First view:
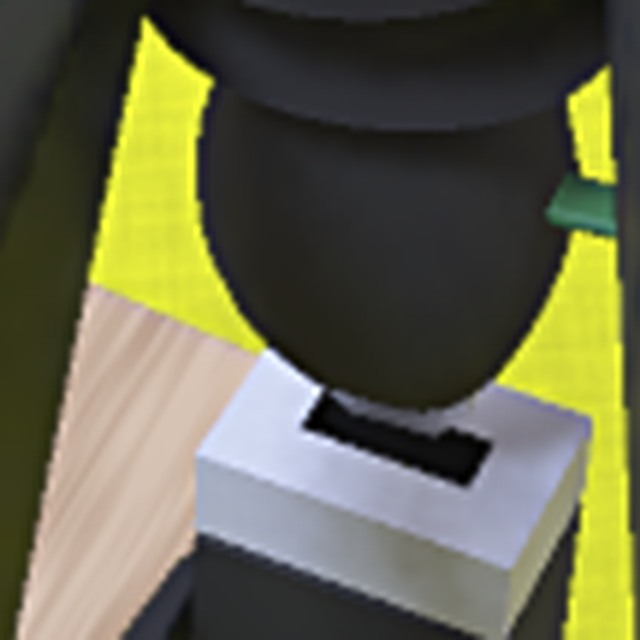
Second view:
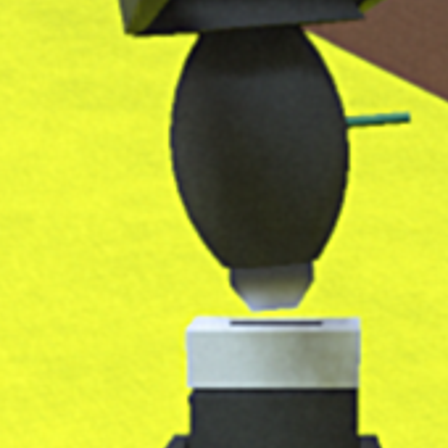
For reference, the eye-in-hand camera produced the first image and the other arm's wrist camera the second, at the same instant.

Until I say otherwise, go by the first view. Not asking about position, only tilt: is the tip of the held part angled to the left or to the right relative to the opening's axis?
right
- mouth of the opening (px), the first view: (397, 435)
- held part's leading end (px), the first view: (398, 413)
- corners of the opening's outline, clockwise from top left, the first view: (329, 385), (491, 443), (466, 486), (303, 426)
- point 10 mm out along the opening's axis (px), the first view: (406, 320)
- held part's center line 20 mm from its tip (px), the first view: (387, 175)
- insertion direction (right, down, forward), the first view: [-0.07, 0.78, 0.62]
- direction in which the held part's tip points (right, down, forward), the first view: [0.02, 0.77, 0.63]
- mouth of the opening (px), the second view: (275, 323)
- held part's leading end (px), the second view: (275, 309)
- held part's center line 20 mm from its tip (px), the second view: (260, 144)
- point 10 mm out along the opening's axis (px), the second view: (274, 242)
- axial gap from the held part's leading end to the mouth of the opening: 1.8 mm
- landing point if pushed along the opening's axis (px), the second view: (275, 323)
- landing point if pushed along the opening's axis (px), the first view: (397, 433)
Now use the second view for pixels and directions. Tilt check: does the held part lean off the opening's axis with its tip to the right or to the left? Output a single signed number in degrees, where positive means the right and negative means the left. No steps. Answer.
5
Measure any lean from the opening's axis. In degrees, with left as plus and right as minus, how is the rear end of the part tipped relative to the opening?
+5°
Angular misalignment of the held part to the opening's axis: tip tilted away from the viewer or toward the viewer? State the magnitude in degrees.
away, 2 degrees
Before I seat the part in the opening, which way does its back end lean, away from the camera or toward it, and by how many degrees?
Toward the camera, by 2 degrees.
